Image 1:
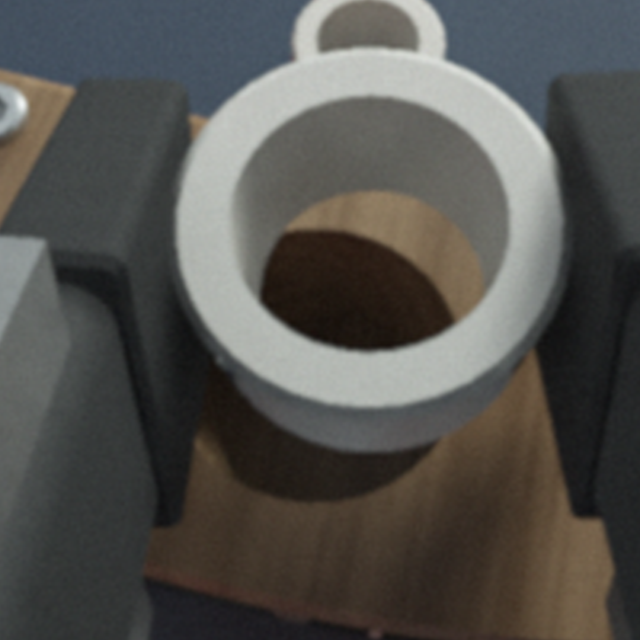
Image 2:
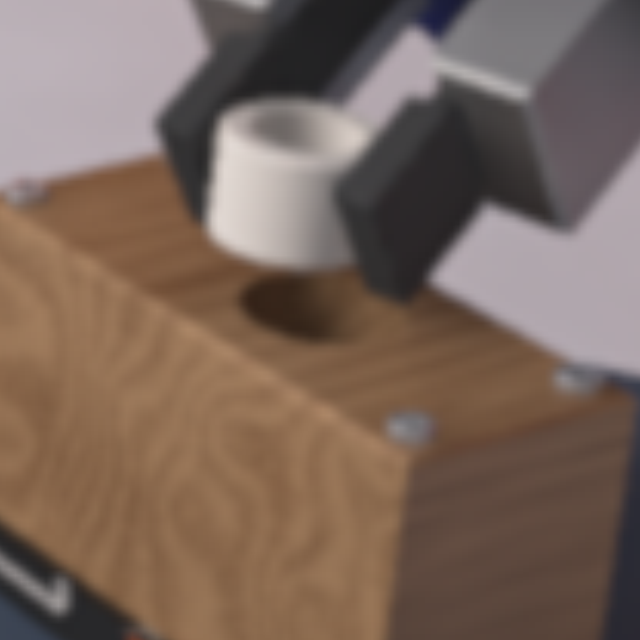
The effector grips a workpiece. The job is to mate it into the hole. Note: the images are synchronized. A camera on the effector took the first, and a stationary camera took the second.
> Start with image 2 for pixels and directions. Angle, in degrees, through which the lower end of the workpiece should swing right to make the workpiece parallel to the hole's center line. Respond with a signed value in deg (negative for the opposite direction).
1
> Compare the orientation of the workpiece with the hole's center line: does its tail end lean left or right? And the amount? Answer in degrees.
1° right
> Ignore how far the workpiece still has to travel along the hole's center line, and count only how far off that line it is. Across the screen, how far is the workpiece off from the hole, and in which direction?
5 mm to the left
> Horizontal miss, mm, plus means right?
-5 mm
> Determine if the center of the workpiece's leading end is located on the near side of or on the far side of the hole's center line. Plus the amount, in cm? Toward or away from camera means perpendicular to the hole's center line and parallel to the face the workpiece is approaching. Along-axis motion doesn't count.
0.1 cm to the far side
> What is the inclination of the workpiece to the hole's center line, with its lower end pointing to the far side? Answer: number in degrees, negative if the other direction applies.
-1
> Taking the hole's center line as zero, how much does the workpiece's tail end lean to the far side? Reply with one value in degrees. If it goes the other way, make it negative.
1
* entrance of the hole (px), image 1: [314, 360]
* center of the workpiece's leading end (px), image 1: [372, 292]
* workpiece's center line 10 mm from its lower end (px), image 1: [370, 244]
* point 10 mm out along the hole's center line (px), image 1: [305, 325]
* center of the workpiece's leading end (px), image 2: [292, 232]
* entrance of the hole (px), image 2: [322, 308]
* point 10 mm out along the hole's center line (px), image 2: [330, 239]
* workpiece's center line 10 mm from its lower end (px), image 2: [302, 163]
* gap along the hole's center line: 1.0 cm
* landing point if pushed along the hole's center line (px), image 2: [285, 301]
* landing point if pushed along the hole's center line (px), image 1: [372, 331]
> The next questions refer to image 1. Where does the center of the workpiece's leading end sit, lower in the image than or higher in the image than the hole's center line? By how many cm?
0.2 cm higher
